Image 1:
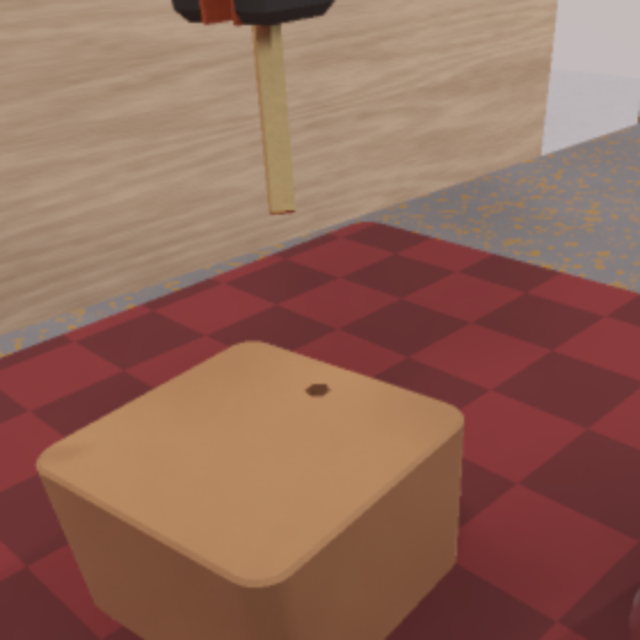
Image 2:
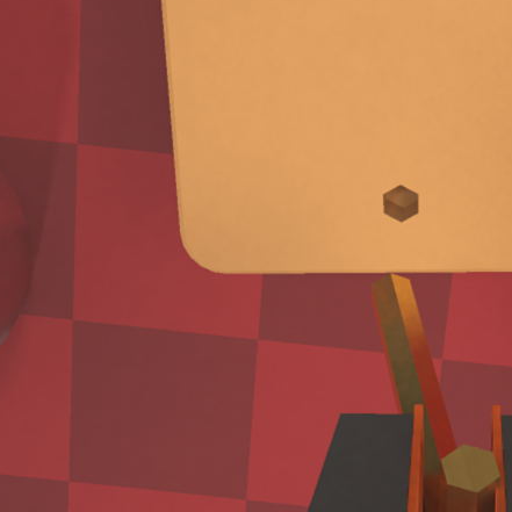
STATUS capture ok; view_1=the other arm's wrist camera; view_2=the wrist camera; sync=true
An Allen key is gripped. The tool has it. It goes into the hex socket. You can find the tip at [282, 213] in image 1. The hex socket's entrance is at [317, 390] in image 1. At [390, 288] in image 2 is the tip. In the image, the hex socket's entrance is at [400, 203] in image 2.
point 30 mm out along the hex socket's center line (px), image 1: [301, 225]
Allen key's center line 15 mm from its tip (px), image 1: [272, 103]
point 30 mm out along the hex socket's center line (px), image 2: [386, 307]
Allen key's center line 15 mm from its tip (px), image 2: [417, 396]
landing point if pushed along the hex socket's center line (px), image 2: [405, 179]
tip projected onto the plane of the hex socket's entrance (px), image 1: [303, 396]
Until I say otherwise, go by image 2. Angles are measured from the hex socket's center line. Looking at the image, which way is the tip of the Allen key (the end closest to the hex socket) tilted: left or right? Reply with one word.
left
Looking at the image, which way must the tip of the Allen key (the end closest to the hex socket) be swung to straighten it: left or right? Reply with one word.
right
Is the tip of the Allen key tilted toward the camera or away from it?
toward
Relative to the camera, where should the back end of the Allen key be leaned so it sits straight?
Toward the camera
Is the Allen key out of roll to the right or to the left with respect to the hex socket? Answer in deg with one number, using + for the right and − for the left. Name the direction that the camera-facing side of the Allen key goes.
+1
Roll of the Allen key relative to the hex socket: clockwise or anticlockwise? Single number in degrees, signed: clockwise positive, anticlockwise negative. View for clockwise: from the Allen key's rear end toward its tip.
+1
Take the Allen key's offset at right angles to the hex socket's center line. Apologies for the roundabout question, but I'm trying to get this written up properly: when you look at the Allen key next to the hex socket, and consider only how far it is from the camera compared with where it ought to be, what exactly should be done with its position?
Move it farther from the camera
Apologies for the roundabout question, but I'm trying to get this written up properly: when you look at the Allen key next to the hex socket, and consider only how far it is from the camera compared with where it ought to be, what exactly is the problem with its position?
It's too close to the camera
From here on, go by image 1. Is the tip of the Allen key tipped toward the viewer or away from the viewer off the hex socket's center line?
toward
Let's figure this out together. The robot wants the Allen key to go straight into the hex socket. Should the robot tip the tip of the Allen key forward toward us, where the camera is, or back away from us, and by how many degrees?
Back away from us, 20 degrees.
